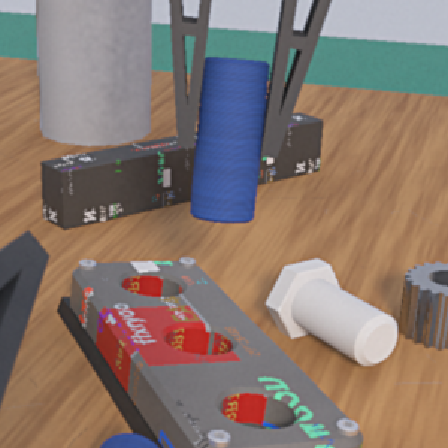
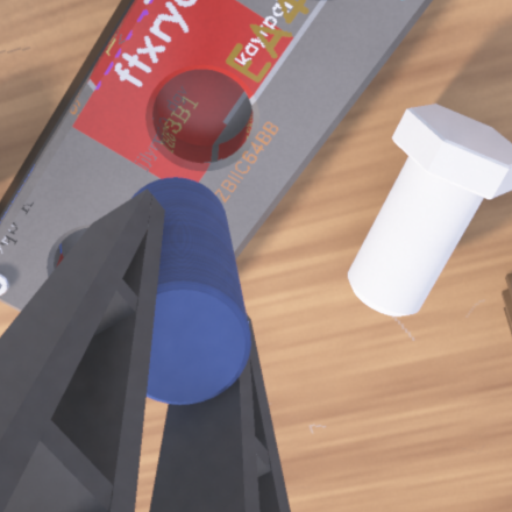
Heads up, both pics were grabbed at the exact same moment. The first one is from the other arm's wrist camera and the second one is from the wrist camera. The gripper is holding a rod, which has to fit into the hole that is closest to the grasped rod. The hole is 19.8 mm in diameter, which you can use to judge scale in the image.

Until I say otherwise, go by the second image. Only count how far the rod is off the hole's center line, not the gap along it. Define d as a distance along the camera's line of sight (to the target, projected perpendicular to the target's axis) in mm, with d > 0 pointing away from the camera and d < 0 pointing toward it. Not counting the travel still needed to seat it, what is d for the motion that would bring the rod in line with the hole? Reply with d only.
-4.0
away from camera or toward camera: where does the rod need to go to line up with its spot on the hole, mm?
toward camera, 4.0 mm
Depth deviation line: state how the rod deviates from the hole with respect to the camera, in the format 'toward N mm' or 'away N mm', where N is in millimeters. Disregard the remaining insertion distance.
away 4.0 mm
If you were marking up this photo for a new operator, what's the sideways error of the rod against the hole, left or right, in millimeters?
Left, 2.3 mm
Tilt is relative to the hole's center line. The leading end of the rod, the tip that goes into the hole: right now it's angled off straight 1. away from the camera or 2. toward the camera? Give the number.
1
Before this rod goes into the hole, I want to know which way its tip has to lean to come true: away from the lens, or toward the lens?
Toward the lens
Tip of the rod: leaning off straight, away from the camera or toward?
Away
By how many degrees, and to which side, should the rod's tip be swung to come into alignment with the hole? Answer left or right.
5 degrees, right
